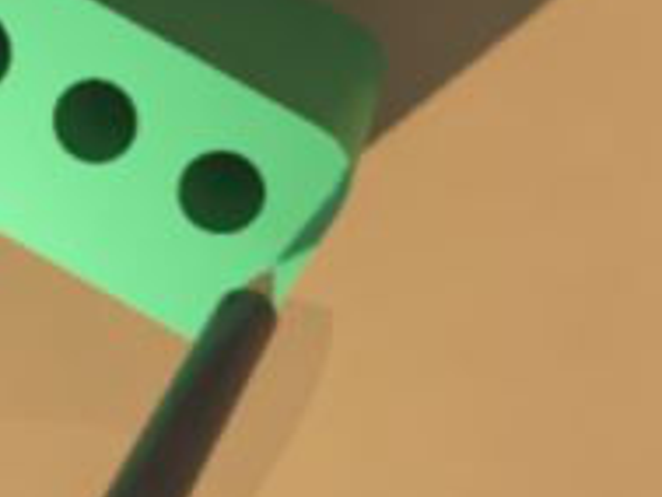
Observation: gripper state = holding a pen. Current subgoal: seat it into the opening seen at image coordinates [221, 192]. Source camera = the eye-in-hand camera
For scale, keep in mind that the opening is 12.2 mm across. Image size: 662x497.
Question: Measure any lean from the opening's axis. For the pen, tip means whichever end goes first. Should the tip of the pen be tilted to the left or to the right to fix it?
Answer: The tip should be tilted to the left.

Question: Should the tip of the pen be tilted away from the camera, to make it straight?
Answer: Yes

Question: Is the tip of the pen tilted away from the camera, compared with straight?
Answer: No

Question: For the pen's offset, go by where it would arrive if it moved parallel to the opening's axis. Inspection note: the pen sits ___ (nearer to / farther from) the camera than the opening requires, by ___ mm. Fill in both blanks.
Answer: Farther from, 7 mm

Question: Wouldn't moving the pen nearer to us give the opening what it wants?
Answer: Yes

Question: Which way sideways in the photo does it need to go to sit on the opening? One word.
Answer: left
